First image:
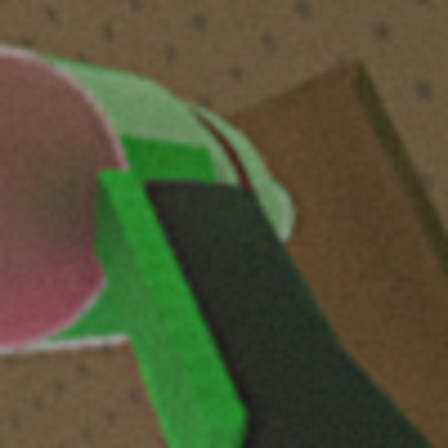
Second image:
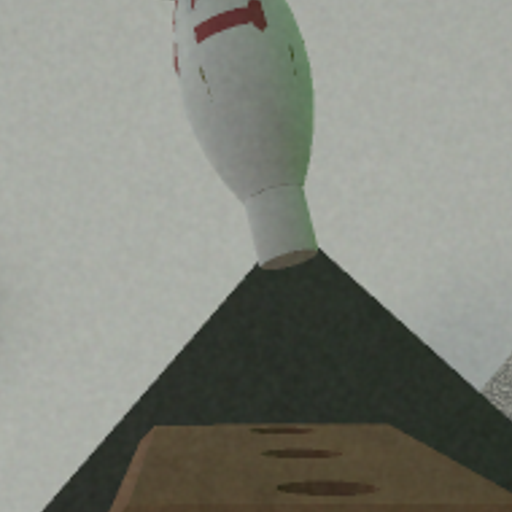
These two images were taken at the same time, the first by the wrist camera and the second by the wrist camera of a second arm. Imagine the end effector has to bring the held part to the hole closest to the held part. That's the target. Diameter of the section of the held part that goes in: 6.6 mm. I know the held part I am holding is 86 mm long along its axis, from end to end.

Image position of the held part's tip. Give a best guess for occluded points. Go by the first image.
(254, 215)
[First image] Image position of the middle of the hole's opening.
(254, 216)
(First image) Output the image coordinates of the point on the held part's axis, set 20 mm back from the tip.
(169, 210)
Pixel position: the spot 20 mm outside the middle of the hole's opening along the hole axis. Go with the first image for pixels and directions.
(254, 235)
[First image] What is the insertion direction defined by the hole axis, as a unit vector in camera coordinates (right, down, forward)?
[0.26, -0.01, 0.97]
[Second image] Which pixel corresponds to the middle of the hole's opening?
(283, 430)
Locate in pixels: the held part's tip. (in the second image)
(289, 259)
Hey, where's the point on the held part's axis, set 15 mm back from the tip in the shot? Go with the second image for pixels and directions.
(255, 126)
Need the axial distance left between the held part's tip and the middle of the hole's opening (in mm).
18.3 mm
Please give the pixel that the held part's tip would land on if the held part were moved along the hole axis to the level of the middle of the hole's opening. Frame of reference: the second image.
(287, 429)
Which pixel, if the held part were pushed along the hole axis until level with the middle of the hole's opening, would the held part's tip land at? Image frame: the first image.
(254, 200)
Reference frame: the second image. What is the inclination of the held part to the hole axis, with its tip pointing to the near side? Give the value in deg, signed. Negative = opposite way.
+11
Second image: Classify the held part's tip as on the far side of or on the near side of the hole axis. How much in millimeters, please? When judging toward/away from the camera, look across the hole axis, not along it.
Far side, 1.3 mm
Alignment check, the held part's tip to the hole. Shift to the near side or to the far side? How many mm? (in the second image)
Near side, 1.3 mm
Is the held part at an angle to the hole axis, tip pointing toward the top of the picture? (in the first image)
No
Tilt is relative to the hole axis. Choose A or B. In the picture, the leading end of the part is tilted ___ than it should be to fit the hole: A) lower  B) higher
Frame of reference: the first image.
A
